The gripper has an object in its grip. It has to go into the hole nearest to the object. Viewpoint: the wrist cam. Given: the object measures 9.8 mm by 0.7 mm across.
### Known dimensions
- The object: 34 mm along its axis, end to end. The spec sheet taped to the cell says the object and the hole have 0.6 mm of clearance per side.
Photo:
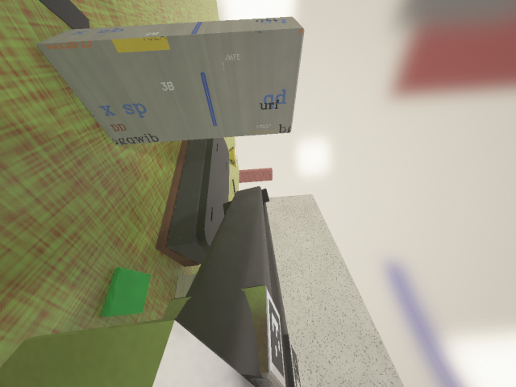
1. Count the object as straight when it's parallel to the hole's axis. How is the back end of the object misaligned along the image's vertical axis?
Tilted up
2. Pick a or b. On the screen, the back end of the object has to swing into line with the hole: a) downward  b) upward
a
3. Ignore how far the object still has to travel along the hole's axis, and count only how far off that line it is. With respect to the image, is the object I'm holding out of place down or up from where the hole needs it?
up
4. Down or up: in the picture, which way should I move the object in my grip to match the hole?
down
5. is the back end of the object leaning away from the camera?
no
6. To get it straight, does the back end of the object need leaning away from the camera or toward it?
Away from the camera
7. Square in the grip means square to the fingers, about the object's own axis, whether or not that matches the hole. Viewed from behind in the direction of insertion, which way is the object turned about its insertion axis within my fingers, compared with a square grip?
Anticlockwise
